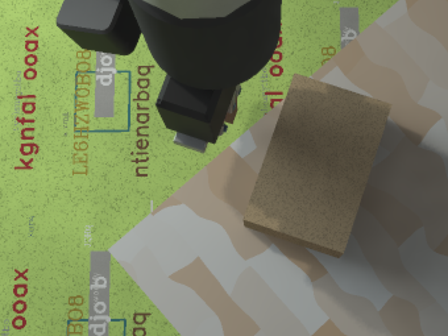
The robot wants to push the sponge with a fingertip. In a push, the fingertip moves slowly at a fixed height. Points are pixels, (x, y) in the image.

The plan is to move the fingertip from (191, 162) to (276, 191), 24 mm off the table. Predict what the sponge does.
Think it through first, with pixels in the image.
In the image, it goes mostly right.
The center of mass is at (316, 166). Projected to the push's height, it's at (317, 162).
The push's line passes below the center of mass.
Pushing right, below the center of mass, turns it counterclockwise.
Answer: It slides, and turns counterclockwise by about 10° (seen from above).
